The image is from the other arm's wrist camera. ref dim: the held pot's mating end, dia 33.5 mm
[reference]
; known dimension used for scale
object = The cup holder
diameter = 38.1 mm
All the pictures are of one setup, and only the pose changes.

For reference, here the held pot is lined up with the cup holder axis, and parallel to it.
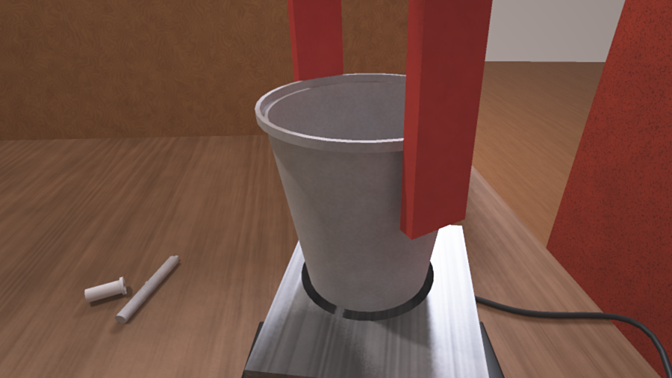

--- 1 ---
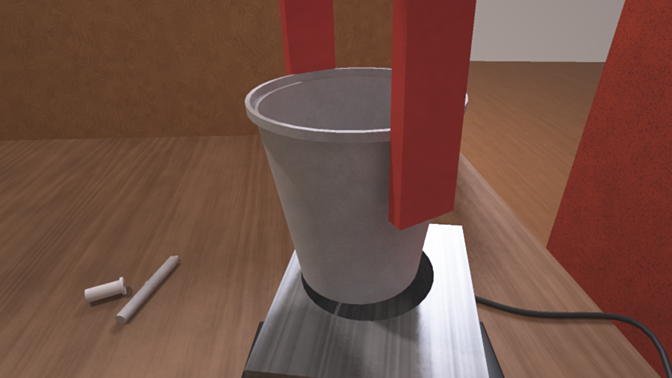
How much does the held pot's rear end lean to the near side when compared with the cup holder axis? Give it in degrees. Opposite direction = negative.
0.0
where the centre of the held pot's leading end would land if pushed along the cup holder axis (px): (359, 266)
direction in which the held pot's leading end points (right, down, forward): [0.01, 0.89, 0.45]

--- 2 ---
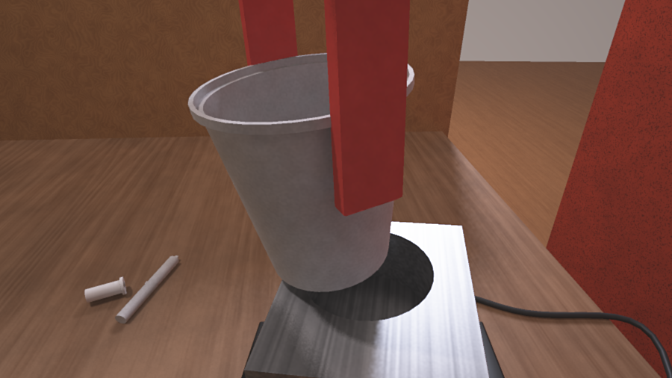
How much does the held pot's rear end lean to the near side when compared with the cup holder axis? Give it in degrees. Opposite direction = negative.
2.1
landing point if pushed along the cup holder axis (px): (331, 262)
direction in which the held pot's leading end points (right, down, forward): [0.09, 0.87, 0.49]

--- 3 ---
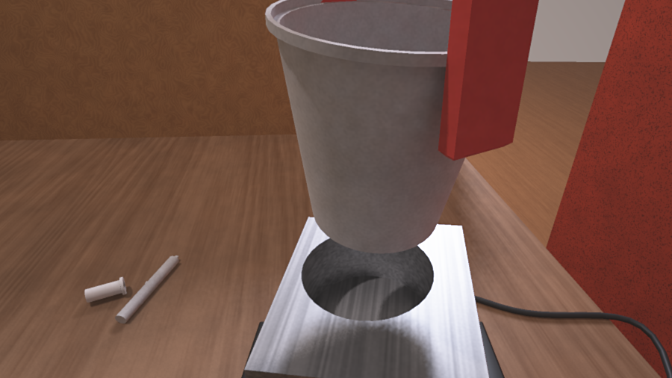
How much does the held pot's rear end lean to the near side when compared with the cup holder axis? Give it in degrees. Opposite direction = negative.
6.2
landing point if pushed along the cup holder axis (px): (375, 266)
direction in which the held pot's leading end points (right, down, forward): [-0.06, 0.84, 0.55]

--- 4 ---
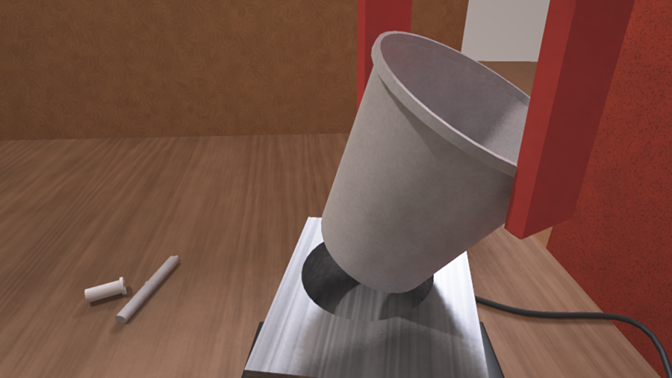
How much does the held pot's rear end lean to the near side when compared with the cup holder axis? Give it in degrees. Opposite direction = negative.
9.9
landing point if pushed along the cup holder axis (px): (376, 265)
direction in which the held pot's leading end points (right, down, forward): [-0.43, 0.72, 0.55]

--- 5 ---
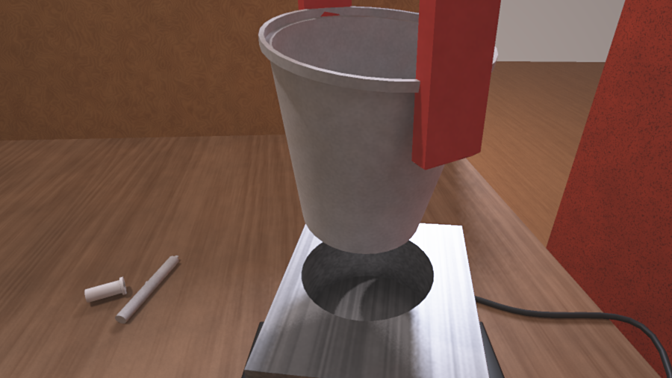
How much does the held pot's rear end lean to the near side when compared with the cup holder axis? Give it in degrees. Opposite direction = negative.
7.8
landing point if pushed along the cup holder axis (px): (362, 253)
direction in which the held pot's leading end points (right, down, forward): [-0.07, 0.82, 0.57]

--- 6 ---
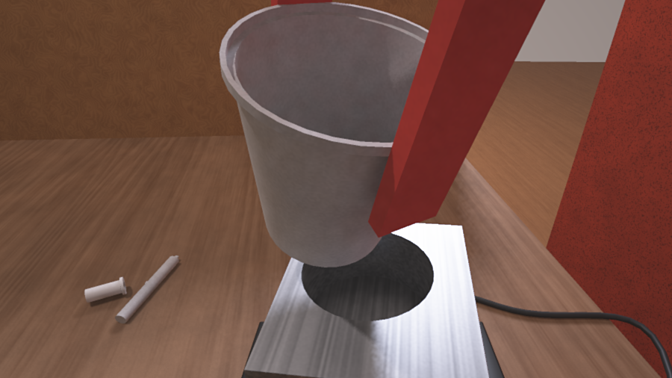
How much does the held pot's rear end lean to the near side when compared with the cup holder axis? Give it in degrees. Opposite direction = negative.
18.7
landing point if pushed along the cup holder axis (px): (328, 257)
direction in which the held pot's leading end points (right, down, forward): [-0.18, 0.69, 0.70]

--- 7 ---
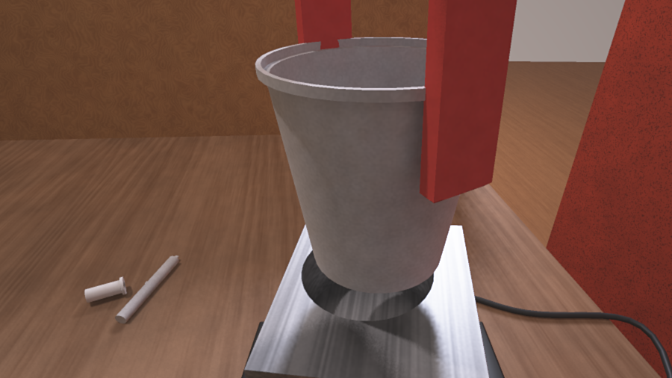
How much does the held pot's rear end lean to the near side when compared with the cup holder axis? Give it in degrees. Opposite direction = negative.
0.0
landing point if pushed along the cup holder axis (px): (377, 280)
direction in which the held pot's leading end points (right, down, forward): [0.01, 0.89, 0.45]
